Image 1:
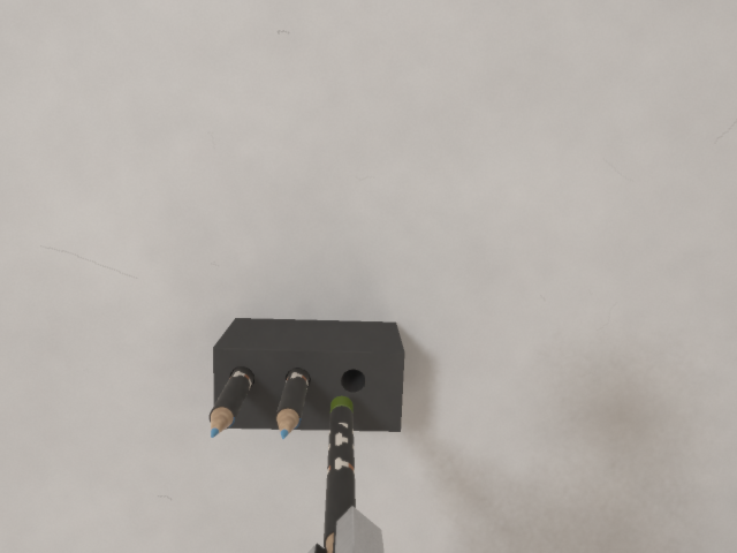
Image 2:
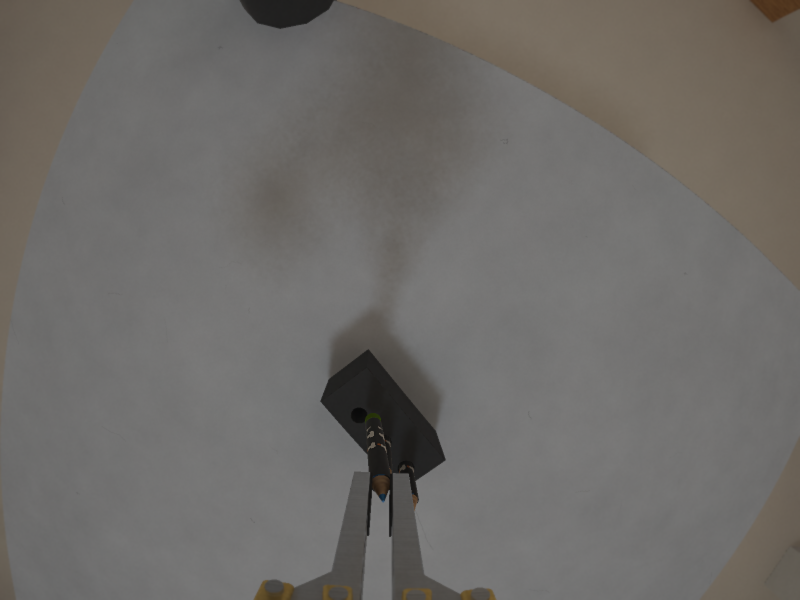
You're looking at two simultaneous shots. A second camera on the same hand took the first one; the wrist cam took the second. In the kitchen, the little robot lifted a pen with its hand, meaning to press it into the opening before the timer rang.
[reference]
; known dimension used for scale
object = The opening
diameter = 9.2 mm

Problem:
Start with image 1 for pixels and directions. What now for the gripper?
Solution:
Tilt the pen's tail end 4° toward the viewer, pivoting on its leading end. Shift the pen 4 mm to the right and 6 mm toward the viewer. Then slide it straight in.
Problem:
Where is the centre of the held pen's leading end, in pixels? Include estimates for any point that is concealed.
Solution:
(341, 404)
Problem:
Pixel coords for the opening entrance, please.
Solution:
(353, 381)
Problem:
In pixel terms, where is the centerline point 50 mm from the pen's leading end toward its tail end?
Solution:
(340, 488)
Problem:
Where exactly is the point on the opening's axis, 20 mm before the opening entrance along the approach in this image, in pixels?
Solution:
(353, 402)
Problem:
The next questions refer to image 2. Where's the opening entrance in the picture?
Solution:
(359, 415)
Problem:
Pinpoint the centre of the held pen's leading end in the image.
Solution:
(372, 419)
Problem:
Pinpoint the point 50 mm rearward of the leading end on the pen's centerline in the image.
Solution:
(377, 458)
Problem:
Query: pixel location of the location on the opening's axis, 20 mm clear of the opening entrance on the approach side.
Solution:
(357, 430)
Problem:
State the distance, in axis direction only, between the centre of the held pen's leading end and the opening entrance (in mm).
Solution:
8 mm
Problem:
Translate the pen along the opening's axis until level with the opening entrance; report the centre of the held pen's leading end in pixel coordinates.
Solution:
(373, 414)
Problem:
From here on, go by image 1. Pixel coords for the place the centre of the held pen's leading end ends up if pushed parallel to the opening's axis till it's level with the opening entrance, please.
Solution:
(342, 396)
